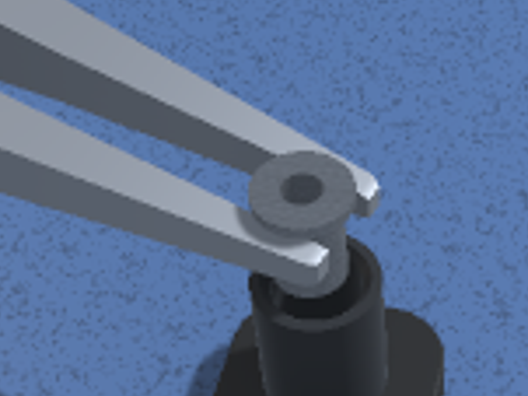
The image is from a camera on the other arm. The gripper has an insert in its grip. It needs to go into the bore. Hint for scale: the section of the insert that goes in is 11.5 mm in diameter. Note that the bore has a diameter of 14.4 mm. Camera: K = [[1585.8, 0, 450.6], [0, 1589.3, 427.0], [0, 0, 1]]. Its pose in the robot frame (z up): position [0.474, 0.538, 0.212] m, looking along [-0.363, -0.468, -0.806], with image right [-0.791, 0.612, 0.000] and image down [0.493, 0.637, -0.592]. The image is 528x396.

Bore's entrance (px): (315, 279)
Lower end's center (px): (310, 268)
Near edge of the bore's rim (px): (319, 315)
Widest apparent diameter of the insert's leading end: 76 px
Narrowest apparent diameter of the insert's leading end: 56 px
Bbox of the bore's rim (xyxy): [268, 244, 362, 315]
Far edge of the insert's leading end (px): (307, 241)
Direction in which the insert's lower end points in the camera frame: [0.00, 0.59, 0.81]
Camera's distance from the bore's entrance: 24.3 cm
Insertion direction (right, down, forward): [0.00, 0.59, 0.81]
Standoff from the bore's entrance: 1.4 mm
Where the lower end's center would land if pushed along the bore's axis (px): (311, 275)
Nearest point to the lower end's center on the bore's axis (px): (315, 272)
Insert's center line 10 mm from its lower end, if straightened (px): (305, 222)
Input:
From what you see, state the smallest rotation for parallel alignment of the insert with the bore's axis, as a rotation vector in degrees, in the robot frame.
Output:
[0, 0, 0]
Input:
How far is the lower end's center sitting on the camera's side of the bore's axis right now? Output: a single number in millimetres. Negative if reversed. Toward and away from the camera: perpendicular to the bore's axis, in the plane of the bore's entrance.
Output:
-0.9
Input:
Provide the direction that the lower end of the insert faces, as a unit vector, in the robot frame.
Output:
[0.00, 0.00, -1.00]
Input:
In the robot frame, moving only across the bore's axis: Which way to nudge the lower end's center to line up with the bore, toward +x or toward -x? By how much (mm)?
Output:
0.1 mm -x
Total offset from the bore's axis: 1.1 mm
